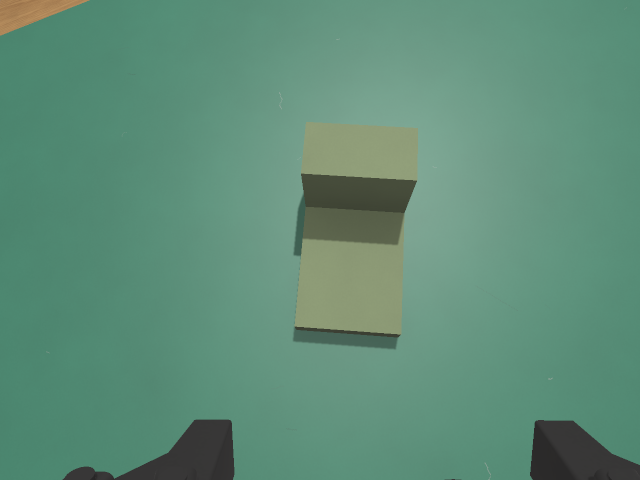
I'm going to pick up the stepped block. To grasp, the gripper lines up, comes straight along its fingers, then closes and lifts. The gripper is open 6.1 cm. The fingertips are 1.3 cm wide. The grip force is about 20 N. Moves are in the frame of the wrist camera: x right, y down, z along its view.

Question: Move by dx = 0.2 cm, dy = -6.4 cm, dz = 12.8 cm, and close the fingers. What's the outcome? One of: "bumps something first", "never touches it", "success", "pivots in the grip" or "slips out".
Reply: success

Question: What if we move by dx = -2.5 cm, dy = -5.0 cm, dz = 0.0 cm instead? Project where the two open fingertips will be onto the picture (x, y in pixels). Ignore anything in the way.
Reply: (109, 203) and (406, 201)

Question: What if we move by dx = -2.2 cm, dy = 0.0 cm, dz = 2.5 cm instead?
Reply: (163, 406) and (401, 406)

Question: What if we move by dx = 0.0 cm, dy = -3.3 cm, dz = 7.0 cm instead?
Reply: (268, 268) and (444, 267)
